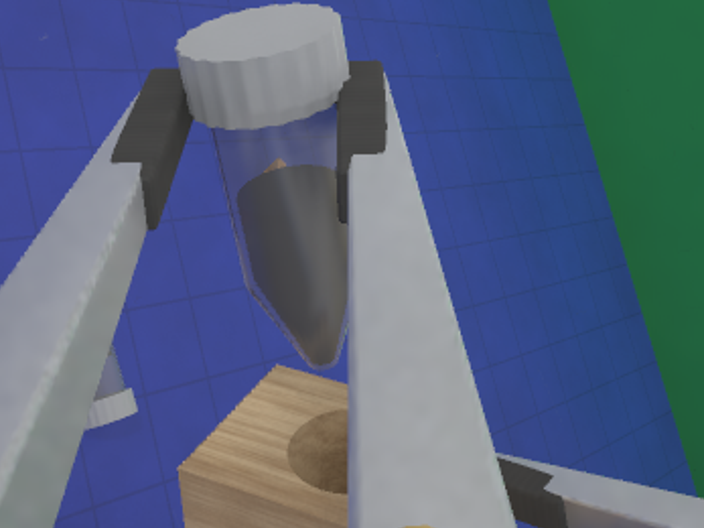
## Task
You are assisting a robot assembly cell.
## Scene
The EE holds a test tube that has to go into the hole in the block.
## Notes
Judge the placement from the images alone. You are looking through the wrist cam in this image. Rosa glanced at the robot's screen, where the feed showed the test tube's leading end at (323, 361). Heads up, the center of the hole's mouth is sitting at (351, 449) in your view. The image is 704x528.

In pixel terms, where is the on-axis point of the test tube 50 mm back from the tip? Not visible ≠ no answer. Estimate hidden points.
(269, 89)
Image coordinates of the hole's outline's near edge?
(354, 494)
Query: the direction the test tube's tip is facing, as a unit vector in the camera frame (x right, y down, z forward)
[0.16, 0.91, 0.38]
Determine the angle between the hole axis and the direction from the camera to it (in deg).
51 degrees
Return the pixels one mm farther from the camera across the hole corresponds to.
3.8
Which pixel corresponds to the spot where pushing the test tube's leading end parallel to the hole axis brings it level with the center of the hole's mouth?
(327, 438)
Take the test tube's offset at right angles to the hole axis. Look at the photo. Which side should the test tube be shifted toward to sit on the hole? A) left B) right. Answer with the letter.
B
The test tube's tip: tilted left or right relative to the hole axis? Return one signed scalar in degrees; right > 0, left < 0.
7
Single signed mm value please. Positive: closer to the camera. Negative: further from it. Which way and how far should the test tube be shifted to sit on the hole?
3.2
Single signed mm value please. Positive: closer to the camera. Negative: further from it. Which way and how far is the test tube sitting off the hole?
-3.2
